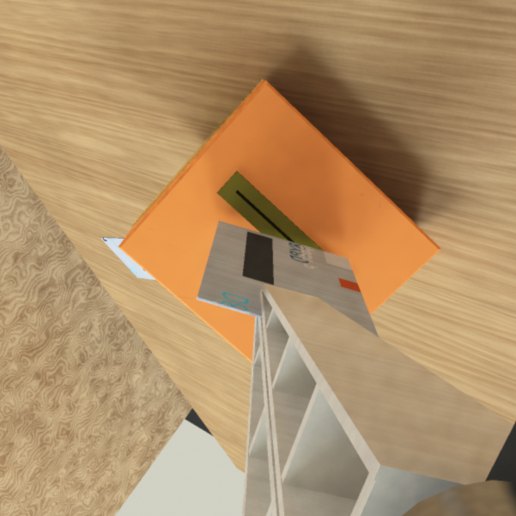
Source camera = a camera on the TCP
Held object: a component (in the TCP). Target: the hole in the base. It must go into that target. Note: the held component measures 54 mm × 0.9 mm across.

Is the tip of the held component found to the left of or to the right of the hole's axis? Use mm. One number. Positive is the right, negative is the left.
-1.2
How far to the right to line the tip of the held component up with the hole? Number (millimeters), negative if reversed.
1.2
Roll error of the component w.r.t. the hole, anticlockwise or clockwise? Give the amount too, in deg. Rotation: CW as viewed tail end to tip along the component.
26° anticlockwise
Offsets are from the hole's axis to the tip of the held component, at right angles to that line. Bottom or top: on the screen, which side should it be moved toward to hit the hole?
top
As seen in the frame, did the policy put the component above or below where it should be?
Below
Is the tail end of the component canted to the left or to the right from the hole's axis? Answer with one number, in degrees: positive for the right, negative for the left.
-2
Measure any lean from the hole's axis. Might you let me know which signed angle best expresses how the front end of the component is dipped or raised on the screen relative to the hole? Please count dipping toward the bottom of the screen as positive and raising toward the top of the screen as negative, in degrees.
-2°
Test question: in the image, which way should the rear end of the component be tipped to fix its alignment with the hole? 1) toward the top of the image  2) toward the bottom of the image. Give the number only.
1
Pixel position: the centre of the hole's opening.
x=285, y=236
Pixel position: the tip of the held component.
x=282, y=240
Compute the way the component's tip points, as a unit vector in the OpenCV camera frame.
[0.10, -0.33, 0.94]
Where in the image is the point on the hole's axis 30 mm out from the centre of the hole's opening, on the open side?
x=291, y=255
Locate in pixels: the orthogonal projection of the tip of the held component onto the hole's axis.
x=286, y=236
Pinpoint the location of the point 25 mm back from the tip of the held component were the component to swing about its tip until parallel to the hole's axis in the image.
x=287, y=256
